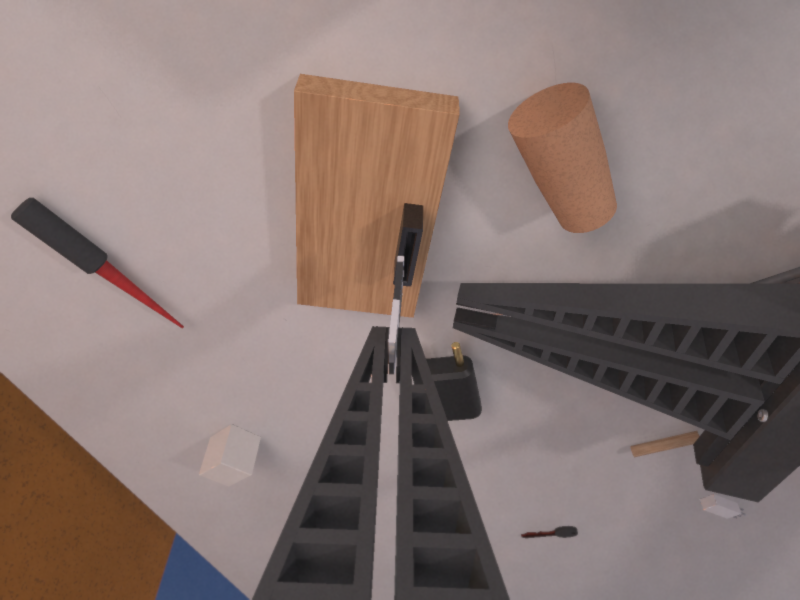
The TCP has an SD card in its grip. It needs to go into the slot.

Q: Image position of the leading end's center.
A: (400, 276)
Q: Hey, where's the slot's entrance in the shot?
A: (407, 258)
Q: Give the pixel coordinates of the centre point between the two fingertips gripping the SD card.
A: (393, 336)
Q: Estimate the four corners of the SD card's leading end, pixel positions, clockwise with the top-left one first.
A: (397, 255), (404, 255), (402, 294), (396, 294)
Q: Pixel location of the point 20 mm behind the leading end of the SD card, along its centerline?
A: (395, 326)
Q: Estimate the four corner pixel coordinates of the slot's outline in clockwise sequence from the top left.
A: (408, 232), (415, 233), (406, 282), (399, 281)
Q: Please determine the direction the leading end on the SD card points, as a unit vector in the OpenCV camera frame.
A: [0.09, -0.85, 0.52]
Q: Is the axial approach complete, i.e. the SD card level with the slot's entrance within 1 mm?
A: No
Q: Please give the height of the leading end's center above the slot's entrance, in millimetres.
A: 13.0
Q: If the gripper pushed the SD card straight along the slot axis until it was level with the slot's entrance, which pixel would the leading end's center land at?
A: (401, 251)
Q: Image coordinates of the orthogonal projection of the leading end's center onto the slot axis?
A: (406, 283)
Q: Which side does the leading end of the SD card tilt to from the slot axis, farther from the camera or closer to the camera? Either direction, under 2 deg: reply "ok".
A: Closer
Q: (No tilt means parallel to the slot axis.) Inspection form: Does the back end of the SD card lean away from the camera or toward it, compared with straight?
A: The back end leans 11° away from the camera.
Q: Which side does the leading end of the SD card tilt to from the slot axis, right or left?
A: Right
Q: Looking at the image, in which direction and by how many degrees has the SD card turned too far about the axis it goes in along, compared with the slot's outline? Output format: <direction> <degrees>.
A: counterclockwise 6
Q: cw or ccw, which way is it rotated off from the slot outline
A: ccw
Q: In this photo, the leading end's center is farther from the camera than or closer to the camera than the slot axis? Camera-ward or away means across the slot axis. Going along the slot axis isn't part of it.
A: Closer
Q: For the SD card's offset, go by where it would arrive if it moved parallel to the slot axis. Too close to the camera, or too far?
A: Too close.
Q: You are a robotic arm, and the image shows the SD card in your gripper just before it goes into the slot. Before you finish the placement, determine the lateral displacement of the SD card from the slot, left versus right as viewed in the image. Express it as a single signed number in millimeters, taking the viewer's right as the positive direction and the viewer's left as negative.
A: -2.2 mm
